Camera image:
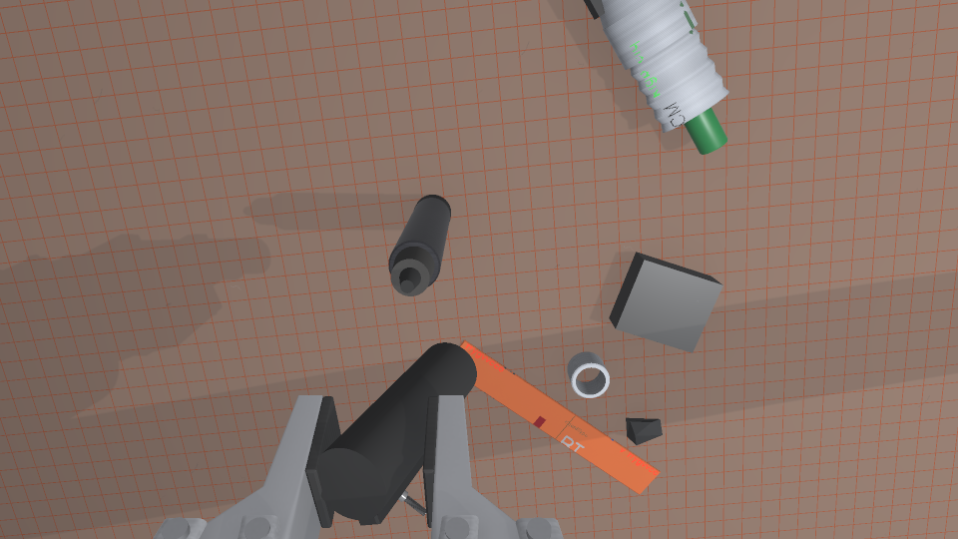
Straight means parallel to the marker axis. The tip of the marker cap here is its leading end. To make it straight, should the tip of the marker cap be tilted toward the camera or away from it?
The tip should be tilted 5.3° away from the camera.
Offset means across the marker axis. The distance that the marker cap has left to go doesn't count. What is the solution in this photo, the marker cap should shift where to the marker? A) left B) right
A
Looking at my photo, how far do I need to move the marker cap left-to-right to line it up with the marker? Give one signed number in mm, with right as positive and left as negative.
-17 mm
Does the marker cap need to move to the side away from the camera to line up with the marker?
No
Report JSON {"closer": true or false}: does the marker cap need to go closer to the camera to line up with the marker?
{"closer": true}
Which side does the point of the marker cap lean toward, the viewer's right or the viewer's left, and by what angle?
The viewer's right, 18.5°
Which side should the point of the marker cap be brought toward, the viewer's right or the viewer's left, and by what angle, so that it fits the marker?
The viewer's left, 18.5°
